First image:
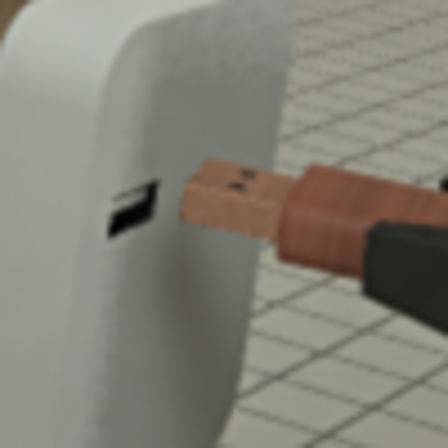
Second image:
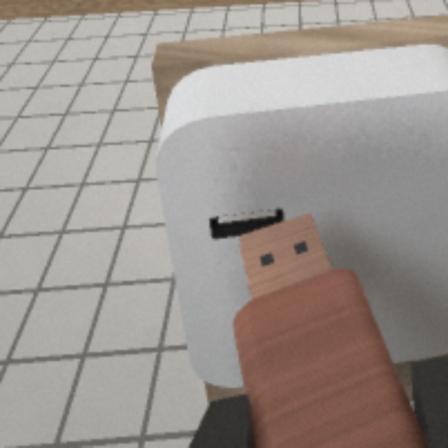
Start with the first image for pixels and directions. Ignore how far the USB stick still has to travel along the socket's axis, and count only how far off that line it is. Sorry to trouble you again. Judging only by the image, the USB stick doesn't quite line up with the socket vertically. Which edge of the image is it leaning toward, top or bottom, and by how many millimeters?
Top, 4.2 mm

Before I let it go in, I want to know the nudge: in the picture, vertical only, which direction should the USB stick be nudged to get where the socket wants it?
Down

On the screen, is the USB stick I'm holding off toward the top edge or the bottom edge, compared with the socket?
top

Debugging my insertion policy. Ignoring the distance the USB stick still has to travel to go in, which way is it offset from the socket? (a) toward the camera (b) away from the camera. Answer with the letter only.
b

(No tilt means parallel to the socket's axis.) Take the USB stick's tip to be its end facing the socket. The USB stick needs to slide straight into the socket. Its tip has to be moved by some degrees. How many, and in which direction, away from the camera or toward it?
11 degrees, away from the camera.

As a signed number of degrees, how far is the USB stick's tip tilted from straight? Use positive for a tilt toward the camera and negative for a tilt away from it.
+11°

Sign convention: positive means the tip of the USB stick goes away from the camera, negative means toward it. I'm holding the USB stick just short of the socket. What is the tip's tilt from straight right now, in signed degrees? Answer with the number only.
-11
